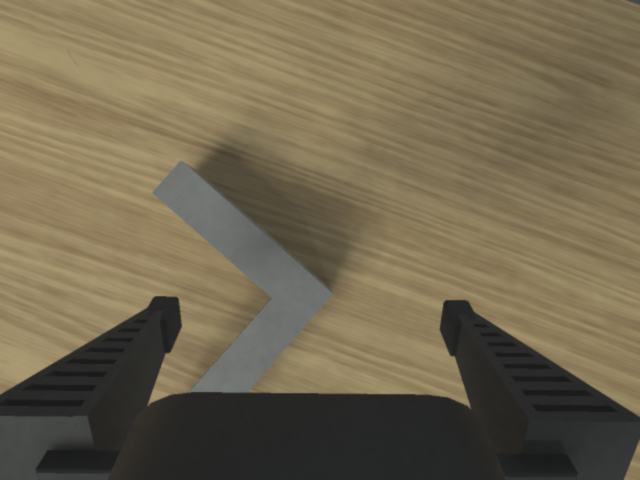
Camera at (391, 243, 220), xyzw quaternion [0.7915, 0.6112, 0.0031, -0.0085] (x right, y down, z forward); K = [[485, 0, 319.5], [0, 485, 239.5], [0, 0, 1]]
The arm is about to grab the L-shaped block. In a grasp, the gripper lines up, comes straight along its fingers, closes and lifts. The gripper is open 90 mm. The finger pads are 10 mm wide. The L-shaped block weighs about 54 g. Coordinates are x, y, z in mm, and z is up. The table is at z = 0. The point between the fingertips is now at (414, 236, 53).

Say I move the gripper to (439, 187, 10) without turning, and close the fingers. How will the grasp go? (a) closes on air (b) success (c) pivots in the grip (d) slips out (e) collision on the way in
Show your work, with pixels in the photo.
Open fingertips: (111, 383) and (320, 385)
Their height above the table: 10 mm
Way in: clear.
The fingers overlap it by 17 mm from their tips.
Width at the pads: 35 mm
Once gripped, the pads press on it head-on.
Weight: about 54 g
Center of mass: (243, 297)
The pads can hold that.
Answer: b
